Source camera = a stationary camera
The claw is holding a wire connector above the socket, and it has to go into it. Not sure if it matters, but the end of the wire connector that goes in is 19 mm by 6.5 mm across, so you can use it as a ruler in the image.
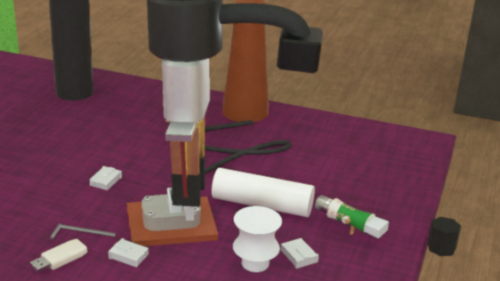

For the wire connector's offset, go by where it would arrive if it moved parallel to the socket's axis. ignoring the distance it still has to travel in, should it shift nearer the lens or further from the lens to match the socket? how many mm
further from the lens, 31.0 mm
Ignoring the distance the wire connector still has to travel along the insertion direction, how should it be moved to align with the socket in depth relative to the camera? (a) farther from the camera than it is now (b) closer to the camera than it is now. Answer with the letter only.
a
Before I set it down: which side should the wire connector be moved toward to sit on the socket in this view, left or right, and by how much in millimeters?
Left, 12.1 millimeters
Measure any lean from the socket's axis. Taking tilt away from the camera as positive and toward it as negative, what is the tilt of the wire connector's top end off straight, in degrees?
-5.2°
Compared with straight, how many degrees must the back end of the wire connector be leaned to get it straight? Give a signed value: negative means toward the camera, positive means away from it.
+5.2°
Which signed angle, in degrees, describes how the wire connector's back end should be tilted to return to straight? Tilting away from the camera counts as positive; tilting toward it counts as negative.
+5.2°
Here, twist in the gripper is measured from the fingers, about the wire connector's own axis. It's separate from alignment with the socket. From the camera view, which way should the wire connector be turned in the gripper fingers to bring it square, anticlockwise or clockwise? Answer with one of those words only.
clockwise
